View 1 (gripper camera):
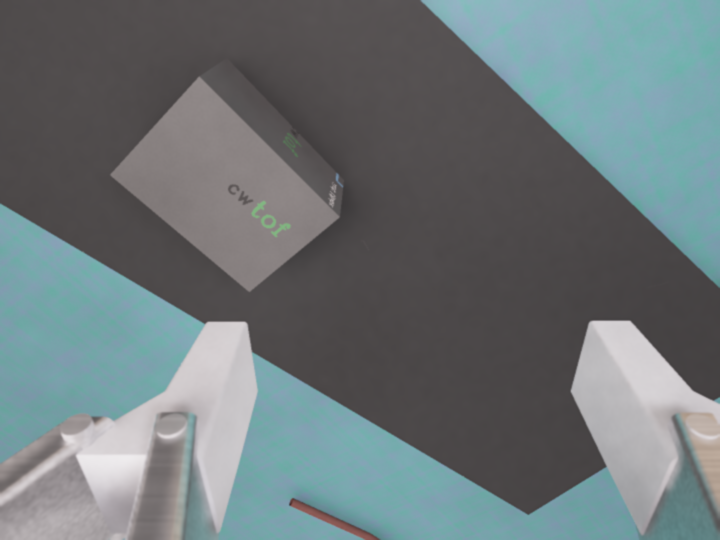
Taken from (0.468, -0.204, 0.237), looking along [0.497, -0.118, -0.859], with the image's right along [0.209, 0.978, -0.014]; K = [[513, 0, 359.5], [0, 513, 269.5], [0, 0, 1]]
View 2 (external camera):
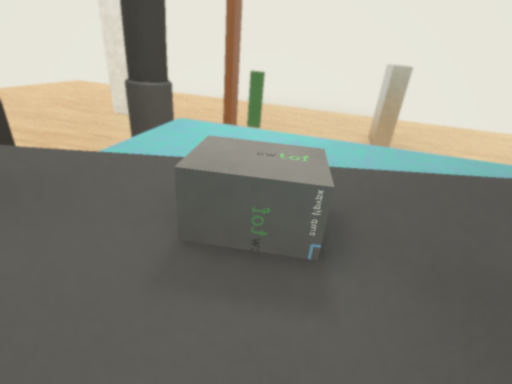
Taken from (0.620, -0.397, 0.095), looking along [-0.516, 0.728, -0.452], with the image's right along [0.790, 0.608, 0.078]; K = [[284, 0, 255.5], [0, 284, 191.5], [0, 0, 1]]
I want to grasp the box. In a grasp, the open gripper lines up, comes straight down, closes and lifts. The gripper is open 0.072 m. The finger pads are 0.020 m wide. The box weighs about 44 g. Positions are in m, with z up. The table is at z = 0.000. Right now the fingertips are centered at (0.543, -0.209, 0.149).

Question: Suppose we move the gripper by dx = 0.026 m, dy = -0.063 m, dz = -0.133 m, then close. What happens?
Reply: It slips out as the fingers close.

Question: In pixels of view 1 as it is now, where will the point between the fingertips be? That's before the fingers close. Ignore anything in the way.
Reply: (271, 237)
